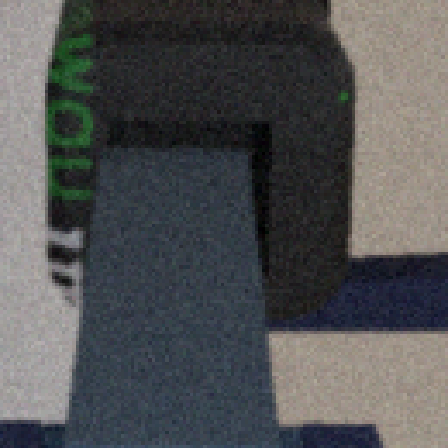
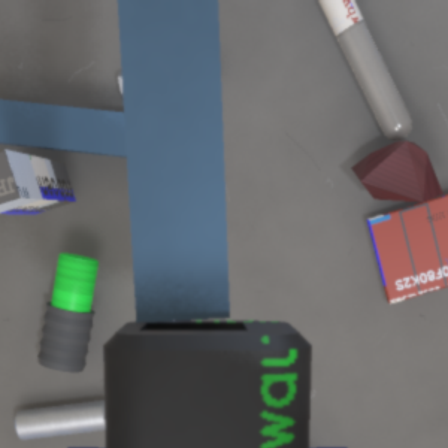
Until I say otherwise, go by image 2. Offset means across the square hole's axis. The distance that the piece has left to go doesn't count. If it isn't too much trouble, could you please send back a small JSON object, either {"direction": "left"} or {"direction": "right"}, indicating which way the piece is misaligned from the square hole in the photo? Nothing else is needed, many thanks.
{"direction": "left"}
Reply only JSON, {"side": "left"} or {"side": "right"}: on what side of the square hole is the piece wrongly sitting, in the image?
{"side": "left"}
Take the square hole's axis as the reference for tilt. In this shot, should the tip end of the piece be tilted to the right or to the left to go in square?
It should be tilted to the left.
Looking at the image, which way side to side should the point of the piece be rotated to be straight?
Left
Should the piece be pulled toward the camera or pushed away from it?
pulled
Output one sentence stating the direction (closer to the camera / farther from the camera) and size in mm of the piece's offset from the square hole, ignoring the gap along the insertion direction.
The piece is 2 mm farther from the camera.
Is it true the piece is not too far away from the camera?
No
